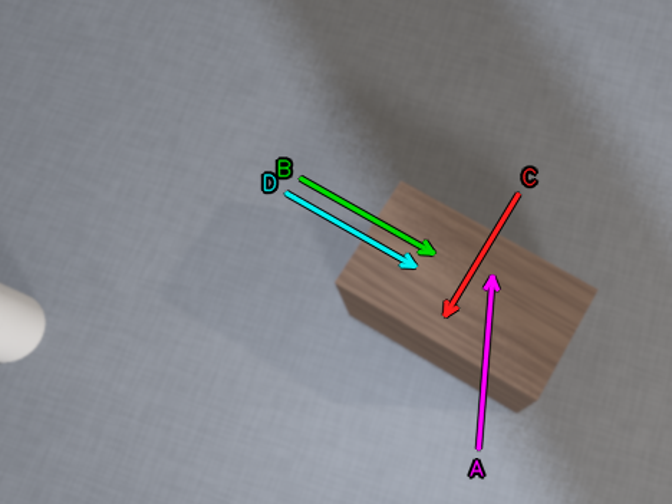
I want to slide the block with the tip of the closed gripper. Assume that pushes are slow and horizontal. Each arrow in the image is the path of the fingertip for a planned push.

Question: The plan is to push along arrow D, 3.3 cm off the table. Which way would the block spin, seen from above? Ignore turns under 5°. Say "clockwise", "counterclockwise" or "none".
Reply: none
